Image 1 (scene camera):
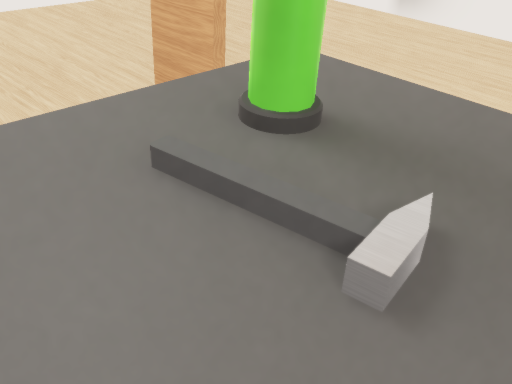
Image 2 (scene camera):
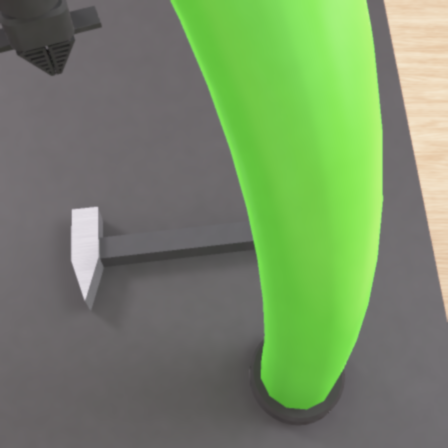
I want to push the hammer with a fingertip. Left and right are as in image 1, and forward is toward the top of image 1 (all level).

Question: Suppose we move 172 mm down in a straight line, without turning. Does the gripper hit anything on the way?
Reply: No.
